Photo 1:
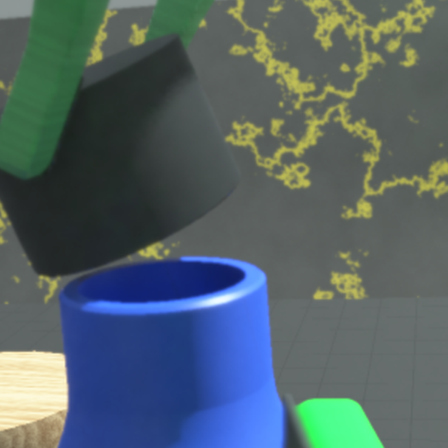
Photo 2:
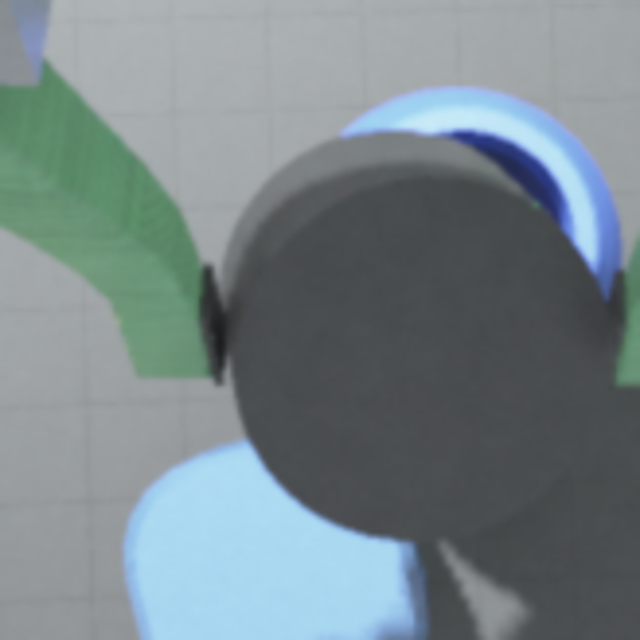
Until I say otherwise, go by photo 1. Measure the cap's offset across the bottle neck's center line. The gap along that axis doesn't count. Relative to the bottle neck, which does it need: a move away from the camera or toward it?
toward
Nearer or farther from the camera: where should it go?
nearer
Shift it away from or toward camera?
Toward
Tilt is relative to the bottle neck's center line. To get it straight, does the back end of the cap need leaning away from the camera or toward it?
Away from the camera
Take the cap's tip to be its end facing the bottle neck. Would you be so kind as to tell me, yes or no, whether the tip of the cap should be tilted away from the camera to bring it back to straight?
No
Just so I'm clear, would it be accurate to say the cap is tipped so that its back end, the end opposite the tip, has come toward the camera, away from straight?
Yes
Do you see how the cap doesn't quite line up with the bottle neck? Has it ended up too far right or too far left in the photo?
It's ended up too far left.
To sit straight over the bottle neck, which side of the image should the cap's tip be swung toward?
Left
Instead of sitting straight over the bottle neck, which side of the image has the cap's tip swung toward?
Right
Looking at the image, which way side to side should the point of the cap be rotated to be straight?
Left
